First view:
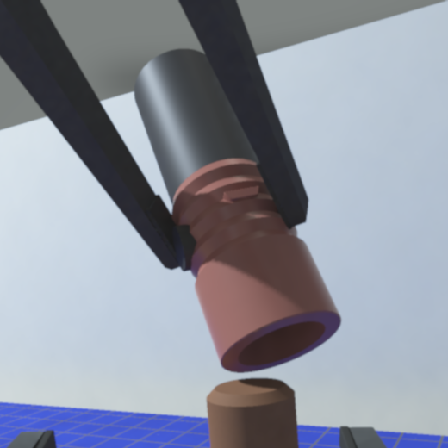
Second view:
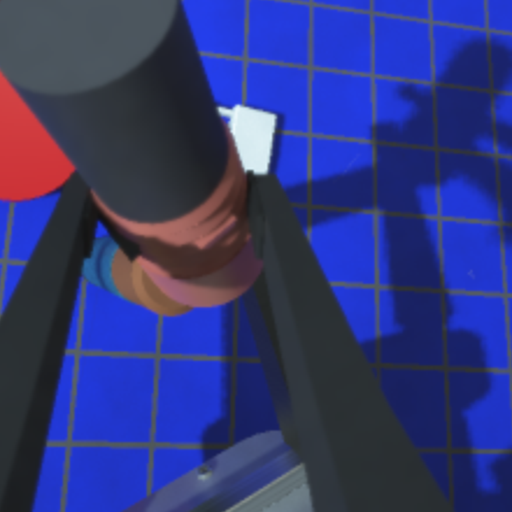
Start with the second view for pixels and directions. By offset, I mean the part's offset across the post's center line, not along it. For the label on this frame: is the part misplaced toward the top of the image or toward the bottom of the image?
Top
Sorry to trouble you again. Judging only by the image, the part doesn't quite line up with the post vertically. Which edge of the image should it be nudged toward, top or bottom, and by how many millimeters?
Bottom, 7.0 mm
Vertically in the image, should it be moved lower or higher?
Lower
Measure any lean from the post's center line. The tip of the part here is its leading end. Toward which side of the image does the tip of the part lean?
Right
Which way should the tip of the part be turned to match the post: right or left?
Left
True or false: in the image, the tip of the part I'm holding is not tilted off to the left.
True
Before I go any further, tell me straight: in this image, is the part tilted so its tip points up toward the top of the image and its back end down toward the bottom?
No
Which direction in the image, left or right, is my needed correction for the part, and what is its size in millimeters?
Left, 5.8 mm
